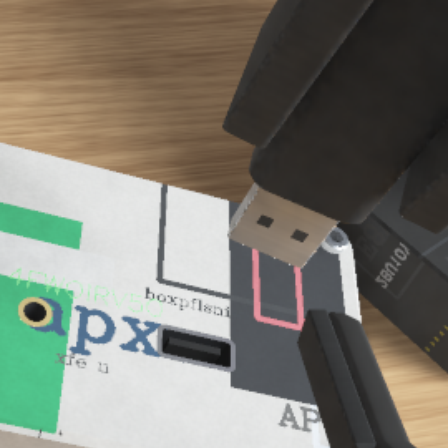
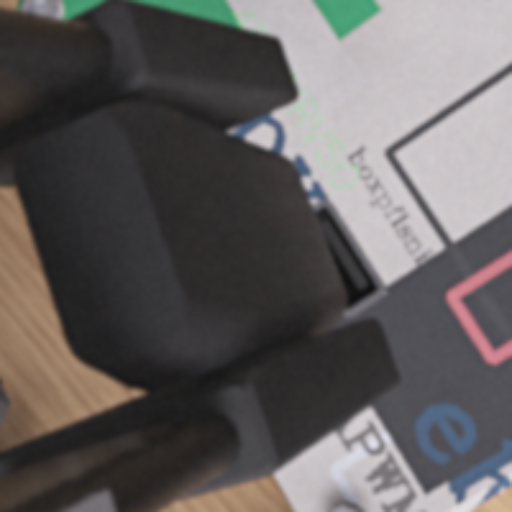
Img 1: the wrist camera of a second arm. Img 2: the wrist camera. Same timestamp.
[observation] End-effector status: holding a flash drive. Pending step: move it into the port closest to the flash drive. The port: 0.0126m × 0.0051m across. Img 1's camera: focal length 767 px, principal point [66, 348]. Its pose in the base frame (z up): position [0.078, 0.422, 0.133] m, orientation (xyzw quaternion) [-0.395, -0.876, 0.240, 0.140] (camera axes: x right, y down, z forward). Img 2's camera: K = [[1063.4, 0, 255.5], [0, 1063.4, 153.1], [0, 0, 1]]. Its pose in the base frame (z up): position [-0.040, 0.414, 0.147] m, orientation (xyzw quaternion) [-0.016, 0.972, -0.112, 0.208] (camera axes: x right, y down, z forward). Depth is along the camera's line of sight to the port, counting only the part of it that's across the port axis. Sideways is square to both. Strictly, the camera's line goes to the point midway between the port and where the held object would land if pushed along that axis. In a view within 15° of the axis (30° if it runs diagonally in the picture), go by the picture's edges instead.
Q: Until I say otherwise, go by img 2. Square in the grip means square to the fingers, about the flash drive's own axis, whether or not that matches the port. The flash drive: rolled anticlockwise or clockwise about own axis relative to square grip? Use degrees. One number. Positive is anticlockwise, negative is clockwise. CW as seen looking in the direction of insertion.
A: 2

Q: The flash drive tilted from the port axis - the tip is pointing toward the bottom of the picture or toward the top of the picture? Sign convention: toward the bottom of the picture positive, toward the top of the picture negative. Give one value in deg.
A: 1

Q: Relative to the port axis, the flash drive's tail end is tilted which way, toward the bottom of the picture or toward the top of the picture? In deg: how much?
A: 1 degree up

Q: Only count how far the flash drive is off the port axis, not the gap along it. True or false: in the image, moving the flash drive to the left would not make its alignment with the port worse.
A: True

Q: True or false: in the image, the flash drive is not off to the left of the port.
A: True

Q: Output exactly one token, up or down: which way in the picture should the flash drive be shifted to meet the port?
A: down

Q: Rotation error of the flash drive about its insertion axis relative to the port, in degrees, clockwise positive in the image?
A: +12
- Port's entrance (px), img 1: [196, 348]
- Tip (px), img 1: [265, 244]
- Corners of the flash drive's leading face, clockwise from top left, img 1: [231, 218], [304, 249], [301, 270], [226, 238]
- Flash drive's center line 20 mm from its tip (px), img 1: [338, 142]
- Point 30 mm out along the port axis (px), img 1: [275, 241]
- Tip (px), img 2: [305, 249]
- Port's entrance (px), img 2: [336, 257]
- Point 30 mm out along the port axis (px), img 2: [262, 261]
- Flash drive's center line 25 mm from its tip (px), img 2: [237, 246]
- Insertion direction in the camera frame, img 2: [0.31, 0.08, 0.95]
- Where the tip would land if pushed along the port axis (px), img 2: [361, 248]
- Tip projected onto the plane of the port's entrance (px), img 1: [200, 333]
